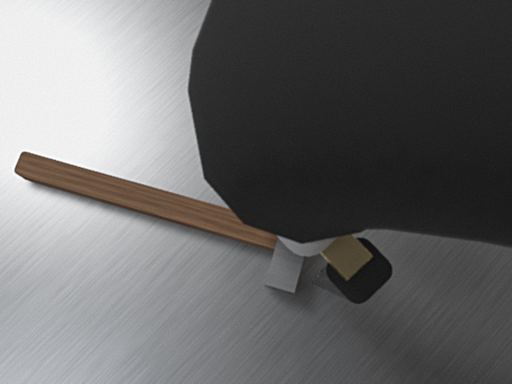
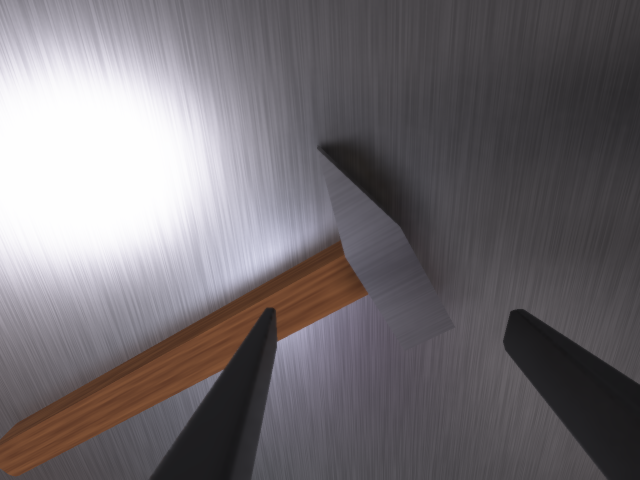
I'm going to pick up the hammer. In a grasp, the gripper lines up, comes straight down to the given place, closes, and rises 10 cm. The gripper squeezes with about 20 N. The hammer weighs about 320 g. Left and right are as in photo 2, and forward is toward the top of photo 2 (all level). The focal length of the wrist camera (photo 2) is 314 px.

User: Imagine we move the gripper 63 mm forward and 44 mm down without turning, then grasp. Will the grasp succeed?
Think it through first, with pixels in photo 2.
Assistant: Open fingertips: (285, 108) and (475, 109)
Their height above the table: 4 mm
Way in: clear.
Between the pads: nothing. They close 6 mm to the side of it.
Answer: No
